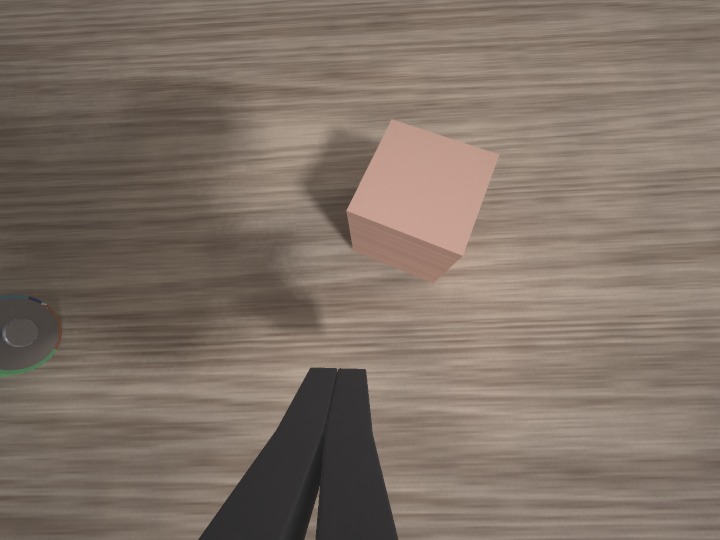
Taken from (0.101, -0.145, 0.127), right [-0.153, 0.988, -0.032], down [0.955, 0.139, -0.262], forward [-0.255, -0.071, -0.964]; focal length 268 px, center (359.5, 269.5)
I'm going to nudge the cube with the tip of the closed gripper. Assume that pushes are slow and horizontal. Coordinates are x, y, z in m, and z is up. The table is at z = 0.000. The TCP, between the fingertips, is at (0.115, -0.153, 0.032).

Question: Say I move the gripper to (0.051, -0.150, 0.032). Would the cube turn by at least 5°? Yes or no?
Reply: Yes

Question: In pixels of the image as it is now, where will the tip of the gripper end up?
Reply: (373, 210)

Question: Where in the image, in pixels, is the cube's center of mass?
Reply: (414, 210)
